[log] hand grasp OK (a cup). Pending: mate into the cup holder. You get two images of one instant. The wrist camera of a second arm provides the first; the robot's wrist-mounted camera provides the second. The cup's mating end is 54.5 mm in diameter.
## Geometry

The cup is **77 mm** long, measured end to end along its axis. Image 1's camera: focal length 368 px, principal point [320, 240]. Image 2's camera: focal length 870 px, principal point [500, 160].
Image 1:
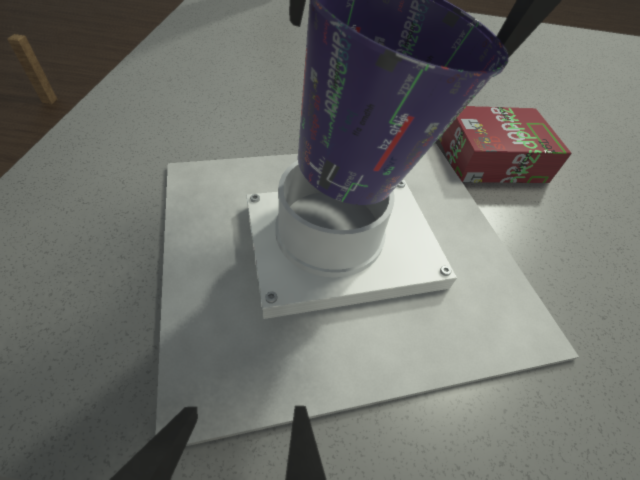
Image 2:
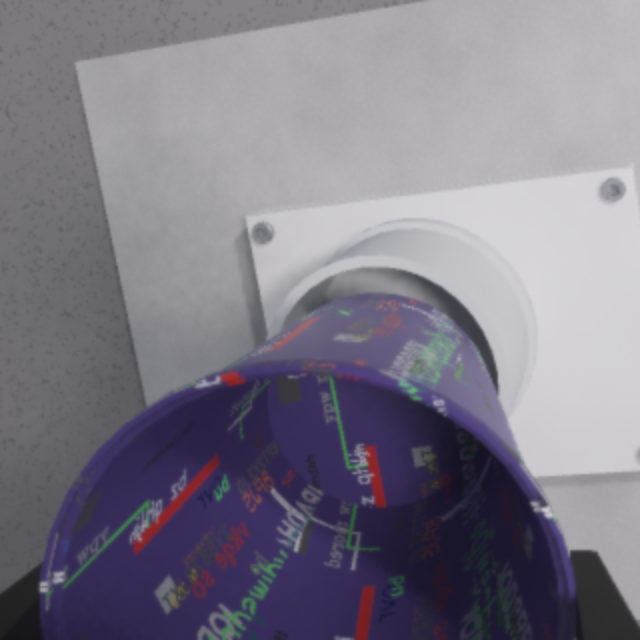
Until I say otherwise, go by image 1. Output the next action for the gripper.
Tilt the cup's rear end 10° left, pivoting on its leading end. Shift the cup 3.5 mm left. Then push it straight in.
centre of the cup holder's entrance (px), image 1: [336, 189]
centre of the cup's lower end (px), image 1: [347, 167]
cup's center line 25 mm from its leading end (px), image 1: [363, 128]
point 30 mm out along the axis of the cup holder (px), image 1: [343, 146]
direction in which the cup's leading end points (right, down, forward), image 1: [-0.26, 0.61, 0.75]
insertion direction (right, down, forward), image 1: [-0.08, 0.63, 0.77]
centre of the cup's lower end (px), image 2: [378, 402]
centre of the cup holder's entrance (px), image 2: [383, 380]
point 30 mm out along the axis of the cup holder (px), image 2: [341, 432]
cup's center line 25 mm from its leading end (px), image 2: [362, 453]
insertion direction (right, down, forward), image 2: [0.18, -0.14, 0.97]
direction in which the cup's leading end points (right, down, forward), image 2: [0.00, -0.15, 0.99]
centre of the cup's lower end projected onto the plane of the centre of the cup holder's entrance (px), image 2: [397, 378]
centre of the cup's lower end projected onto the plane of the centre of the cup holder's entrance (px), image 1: [343, 188]
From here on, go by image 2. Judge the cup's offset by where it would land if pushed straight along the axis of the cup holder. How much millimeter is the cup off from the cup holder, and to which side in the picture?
3.8 mm to the right
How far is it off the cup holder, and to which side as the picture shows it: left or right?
3.8 mm to the right
